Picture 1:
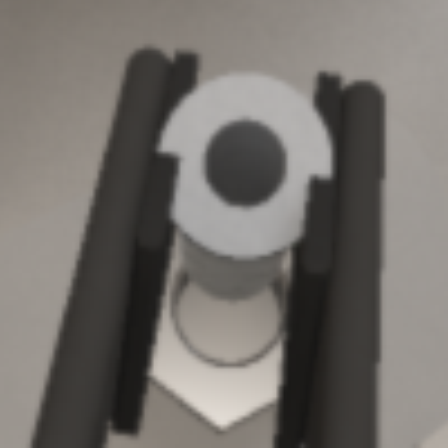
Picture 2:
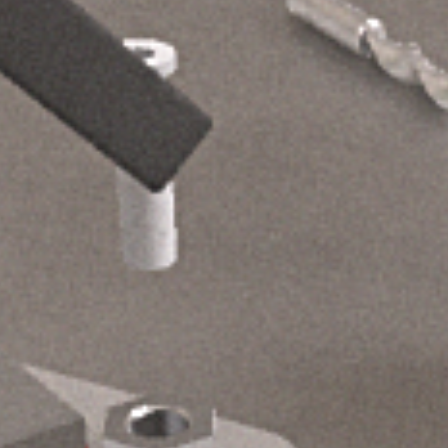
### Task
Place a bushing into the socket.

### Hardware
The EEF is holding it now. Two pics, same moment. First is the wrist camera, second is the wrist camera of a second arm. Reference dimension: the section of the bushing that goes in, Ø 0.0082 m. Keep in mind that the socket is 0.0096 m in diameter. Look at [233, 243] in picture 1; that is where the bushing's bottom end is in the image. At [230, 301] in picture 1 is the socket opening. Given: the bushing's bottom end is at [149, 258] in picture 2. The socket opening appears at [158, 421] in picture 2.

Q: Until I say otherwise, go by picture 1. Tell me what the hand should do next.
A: Shift the bushing 1 mm toward the bottom of the picture. Then guide it straight in.
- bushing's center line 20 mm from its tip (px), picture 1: [240, 196]
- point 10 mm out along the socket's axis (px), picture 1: [233, 285]
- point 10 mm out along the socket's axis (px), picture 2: [155, 366]
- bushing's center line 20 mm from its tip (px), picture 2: [141, 132]
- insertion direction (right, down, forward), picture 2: [0.02, 0.79, 0.61]
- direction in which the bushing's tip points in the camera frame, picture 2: [0.01, 0.79, 0.61]
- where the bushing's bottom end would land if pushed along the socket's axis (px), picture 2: [160, 419]
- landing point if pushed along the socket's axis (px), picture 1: [225, 293]
